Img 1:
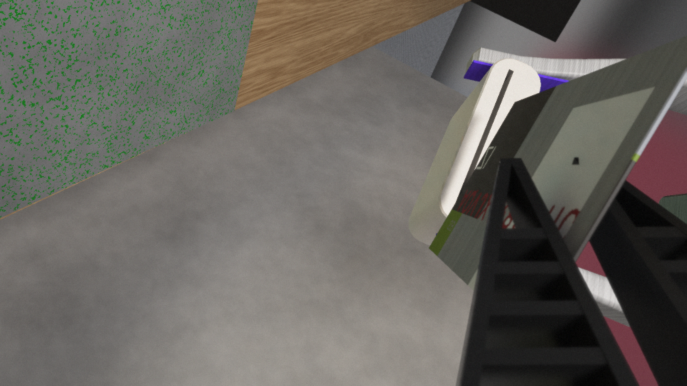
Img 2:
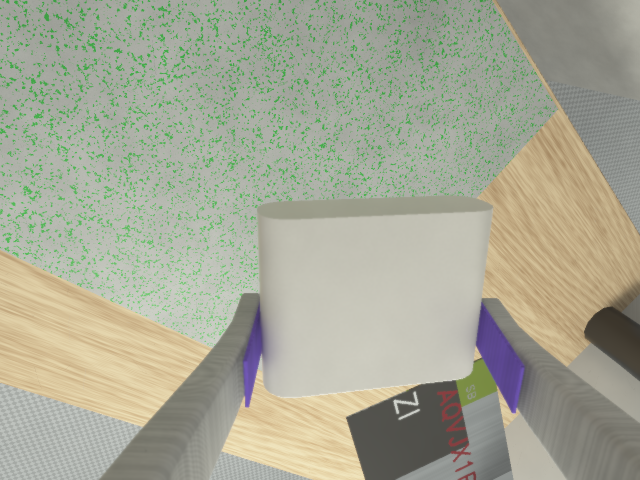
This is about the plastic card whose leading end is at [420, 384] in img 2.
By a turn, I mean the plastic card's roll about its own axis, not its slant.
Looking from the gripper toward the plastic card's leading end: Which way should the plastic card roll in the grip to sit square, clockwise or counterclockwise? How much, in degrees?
counterclockwise, 30°

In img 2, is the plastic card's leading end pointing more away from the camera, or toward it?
toward

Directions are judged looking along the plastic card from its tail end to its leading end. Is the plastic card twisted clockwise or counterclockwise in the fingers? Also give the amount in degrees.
clockwise, 30°
